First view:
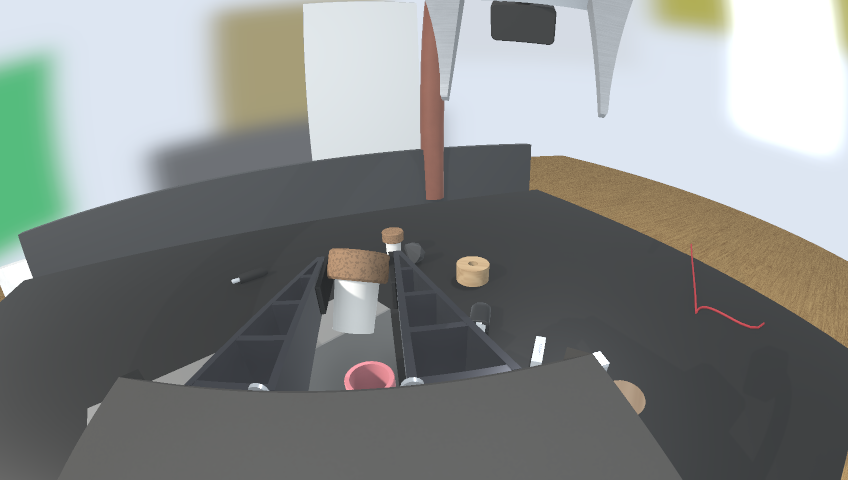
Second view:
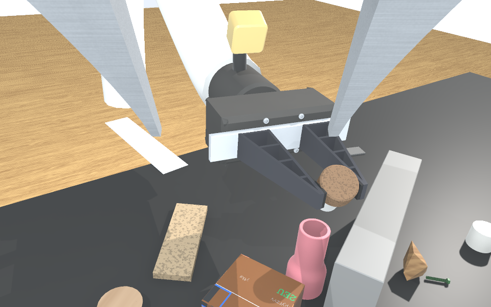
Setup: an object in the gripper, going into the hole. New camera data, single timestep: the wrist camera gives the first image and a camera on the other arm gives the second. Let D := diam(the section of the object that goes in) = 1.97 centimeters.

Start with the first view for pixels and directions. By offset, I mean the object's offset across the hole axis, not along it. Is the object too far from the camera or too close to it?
Too far from the camera, by 2.5 mm.
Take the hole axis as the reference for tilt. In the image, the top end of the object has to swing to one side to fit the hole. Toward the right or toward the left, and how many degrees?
Toward the left, 14.4°
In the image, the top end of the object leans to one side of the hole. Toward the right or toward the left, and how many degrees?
Toward the right, 14.4°
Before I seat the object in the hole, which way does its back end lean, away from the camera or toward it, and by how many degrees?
Away from the camera, by 28.6 degrees.
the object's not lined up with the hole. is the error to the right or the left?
to the left
